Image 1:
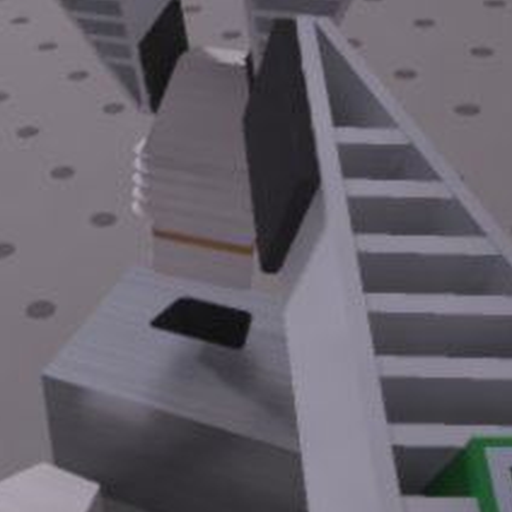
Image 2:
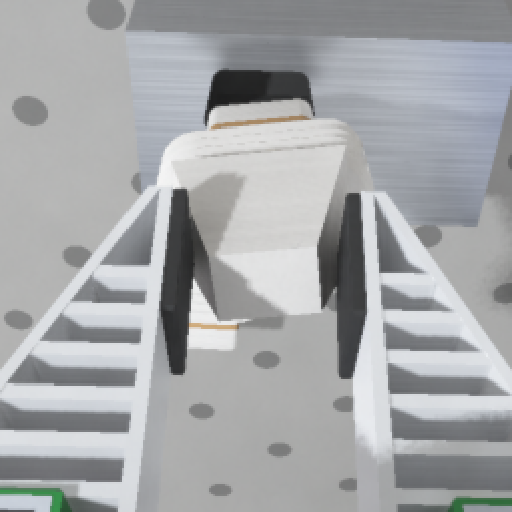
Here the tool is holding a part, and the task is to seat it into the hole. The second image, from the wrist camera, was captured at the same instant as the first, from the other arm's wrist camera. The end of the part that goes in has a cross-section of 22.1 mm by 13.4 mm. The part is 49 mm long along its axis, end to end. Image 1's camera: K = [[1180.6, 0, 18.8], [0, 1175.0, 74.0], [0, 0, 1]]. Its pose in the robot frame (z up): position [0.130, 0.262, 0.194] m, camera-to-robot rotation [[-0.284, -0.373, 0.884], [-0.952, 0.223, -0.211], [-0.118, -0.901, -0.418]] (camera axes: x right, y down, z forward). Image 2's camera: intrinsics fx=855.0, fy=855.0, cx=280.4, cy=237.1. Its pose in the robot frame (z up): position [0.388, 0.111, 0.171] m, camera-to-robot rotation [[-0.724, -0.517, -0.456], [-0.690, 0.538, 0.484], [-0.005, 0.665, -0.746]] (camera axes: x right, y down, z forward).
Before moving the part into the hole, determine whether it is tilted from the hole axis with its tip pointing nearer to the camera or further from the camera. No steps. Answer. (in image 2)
Further

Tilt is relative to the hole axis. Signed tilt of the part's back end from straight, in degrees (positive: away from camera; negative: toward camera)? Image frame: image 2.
-11°

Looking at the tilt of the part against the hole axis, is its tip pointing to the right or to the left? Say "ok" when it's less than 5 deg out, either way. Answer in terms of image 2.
ok

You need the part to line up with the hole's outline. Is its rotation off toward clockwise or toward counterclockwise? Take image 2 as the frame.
It's off toward counterclockwise.

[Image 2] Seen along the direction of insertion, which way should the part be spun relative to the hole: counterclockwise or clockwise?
It should be spun clockwise.

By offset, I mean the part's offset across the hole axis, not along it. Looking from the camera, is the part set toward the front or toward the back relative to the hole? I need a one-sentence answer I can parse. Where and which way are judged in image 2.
It is set toward the front.
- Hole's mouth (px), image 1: x=205, y=320
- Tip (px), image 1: x=206, y=270
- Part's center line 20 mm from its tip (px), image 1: x=212, y=185
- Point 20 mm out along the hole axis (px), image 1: x=200, y=245
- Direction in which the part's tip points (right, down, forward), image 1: [-0.01, 0.96, 0.28]
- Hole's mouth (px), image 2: x=260, y=101
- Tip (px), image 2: x=262, y=136
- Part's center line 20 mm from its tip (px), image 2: x=263, y=186
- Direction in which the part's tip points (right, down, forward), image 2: [-0.03, -0.50, 0.86]
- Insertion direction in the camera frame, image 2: [0.01, -0.67, 0.75]
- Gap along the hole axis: 13.0 mm
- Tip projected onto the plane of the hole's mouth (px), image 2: x=263, y=97
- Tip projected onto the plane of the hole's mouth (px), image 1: x=209, y=318

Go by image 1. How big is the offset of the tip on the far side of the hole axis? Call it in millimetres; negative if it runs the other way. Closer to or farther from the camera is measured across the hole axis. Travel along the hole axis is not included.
0.6
